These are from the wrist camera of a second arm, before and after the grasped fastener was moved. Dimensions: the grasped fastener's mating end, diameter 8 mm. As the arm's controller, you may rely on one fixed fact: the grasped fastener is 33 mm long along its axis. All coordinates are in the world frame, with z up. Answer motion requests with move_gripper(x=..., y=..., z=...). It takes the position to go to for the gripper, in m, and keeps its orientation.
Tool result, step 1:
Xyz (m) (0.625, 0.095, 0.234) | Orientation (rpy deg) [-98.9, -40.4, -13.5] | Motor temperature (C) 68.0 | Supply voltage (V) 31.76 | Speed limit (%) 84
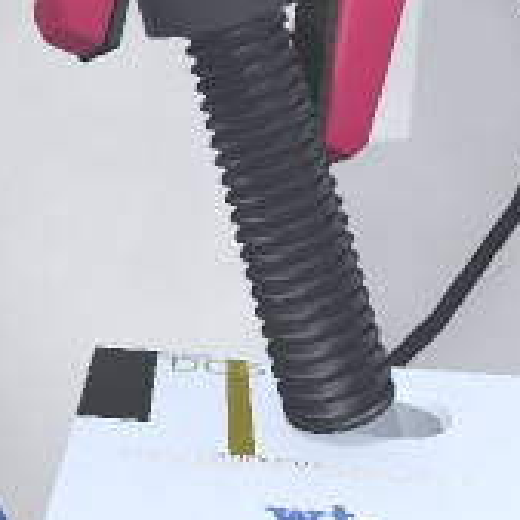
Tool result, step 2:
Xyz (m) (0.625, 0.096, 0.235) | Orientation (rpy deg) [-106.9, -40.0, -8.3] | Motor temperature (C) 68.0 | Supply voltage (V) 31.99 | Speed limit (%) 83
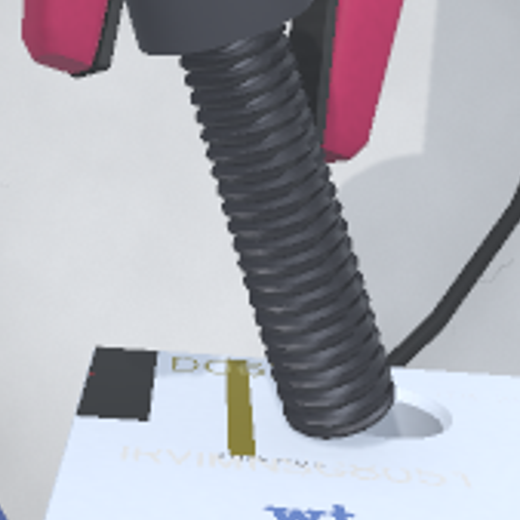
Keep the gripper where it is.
move_gripper(x=0.625, y=0.096, z=0.235)
